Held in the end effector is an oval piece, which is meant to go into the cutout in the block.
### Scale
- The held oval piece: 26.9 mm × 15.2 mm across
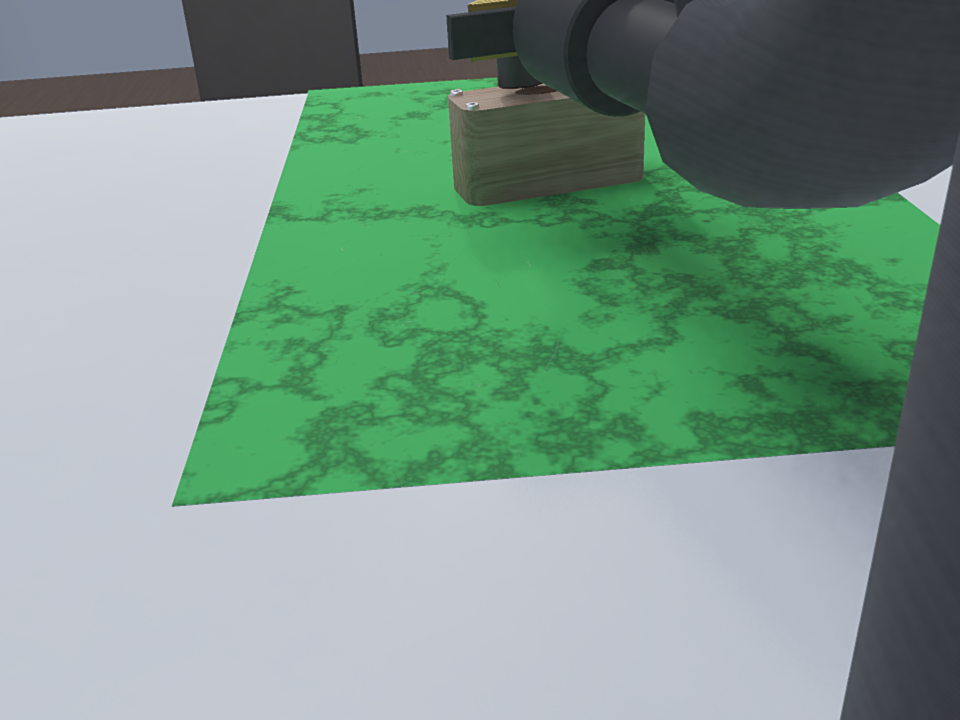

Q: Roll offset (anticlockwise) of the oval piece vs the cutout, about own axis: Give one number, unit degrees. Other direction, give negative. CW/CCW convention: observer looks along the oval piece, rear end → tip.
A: 3

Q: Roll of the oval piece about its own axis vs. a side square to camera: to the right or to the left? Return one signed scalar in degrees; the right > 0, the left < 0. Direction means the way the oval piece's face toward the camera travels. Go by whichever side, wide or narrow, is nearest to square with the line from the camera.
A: 22

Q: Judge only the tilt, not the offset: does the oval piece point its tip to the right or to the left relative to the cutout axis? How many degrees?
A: 0°

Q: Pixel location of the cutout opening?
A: (540, 89)

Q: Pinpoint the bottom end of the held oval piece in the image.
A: (522, 85)

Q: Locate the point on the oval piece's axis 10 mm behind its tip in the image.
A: (521, 65)

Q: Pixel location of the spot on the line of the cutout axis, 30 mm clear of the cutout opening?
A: (539, 30)

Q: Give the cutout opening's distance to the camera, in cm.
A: 53.6 cm

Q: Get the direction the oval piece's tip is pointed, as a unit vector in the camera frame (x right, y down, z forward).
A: [0.05, 0.87, 0.49]

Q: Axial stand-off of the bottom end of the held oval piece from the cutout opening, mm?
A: 4 mm

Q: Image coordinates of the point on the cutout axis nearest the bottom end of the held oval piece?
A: (540, 82)

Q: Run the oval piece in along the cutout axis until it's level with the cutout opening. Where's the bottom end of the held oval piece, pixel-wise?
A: (522, 92)

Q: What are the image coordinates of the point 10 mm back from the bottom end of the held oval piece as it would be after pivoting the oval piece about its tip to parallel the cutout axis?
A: (521, 65)

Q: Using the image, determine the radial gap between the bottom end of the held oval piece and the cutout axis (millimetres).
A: 10 mm
